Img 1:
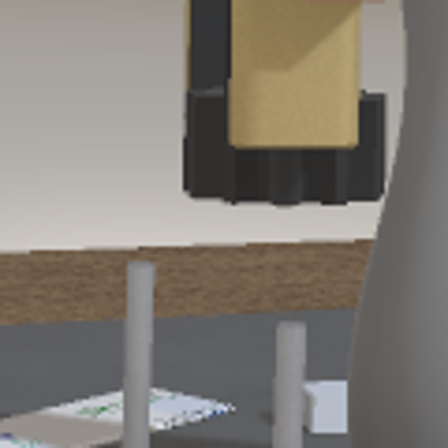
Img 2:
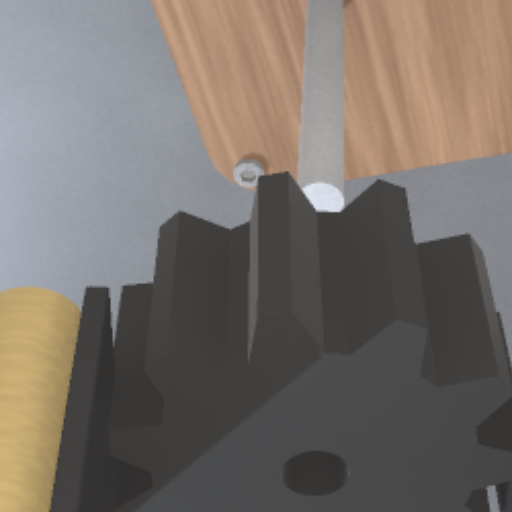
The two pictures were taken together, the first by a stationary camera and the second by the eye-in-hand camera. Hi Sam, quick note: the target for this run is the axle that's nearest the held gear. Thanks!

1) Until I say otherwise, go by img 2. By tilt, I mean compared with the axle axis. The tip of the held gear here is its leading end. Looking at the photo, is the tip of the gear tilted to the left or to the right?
To the left.

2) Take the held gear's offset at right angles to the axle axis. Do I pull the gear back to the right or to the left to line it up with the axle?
right

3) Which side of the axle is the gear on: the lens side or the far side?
the lens side
